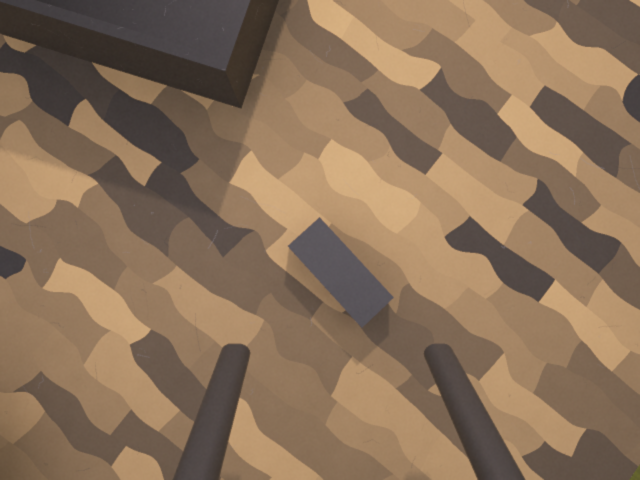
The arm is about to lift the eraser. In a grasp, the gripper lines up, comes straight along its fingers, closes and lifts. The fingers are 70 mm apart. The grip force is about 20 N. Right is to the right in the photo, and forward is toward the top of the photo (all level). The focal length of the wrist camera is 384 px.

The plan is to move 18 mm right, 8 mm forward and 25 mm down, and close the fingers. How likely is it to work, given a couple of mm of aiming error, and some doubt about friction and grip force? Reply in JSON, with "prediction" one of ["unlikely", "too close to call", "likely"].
{"prediction": "unlikely"}

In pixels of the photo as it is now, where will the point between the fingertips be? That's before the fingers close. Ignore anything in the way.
(371, 323)

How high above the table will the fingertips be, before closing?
9 mm

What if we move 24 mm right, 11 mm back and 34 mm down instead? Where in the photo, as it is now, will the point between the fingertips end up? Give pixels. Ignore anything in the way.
(380, 361)

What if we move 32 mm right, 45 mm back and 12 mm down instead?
(410, 454)
